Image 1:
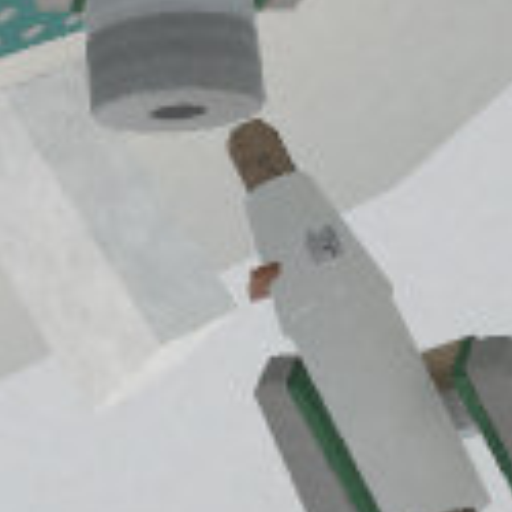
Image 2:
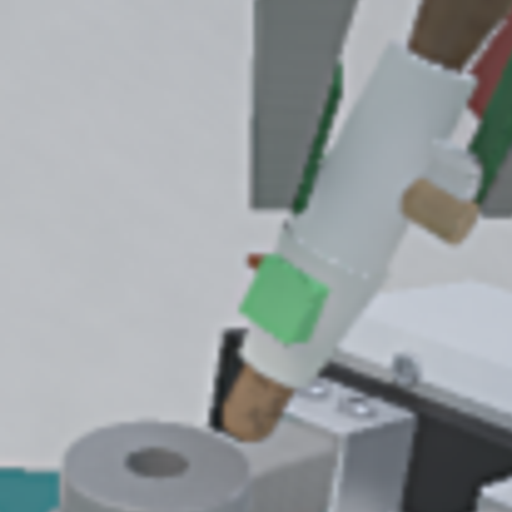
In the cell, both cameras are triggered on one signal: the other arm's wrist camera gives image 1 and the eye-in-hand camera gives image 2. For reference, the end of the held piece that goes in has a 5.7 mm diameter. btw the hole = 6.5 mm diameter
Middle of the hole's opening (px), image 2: (156, 462)
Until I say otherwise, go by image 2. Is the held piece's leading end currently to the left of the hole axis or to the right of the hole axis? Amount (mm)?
8.6 mm right
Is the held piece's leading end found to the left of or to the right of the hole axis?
Right
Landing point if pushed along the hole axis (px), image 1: (242, 97)
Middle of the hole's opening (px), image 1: (177, 112)
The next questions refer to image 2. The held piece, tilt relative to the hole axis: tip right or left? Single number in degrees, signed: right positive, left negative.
-22
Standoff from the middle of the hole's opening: 3.8 mm
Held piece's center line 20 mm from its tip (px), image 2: (328, 263)
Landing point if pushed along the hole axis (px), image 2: (239, 464)
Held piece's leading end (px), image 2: (242, 431)
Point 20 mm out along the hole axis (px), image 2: (165, 282)
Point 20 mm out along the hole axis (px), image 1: (194, 290)
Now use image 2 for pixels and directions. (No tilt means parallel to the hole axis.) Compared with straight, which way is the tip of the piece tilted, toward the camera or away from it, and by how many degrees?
Toward the camera, 4°
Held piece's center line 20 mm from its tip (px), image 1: (329, 295)
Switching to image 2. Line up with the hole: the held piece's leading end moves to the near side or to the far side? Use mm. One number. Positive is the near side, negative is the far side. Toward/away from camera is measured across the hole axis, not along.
0.8
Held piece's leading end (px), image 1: (246, 130)
